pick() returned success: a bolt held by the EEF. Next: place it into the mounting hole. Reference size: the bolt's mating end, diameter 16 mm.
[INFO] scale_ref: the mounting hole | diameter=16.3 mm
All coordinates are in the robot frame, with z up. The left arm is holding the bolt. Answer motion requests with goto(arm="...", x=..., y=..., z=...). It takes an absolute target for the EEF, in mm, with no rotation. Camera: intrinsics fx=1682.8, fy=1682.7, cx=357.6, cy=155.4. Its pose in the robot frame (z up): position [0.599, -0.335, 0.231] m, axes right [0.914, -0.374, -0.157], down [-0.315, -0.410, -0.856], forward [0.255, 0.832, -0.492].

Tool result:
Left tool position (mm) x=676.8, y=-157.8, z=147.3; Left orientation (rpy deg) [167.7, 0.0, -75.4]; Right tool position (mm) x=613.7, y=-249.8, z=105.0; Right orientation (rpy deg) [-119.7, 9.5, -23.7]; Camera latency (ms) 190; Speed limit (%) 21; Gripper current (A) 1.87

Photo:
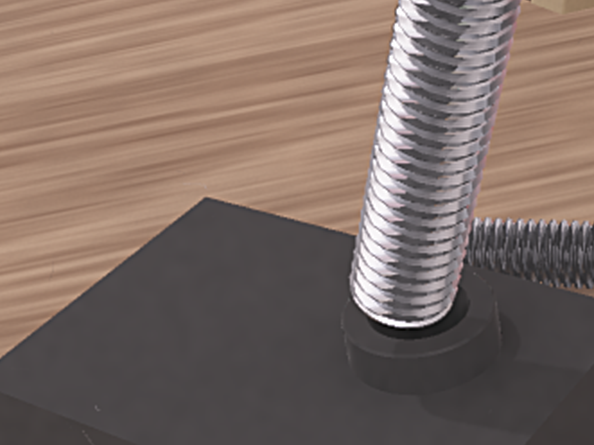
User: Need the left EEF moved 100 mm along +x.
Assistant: goto(arm="left", x=776.8, y=-157.8, z=147.3)
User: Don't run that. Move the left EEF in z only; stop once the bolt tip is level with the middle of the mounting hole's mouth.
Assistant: goto(arm="left", x=676.8, y=-157.8, z=138.0)
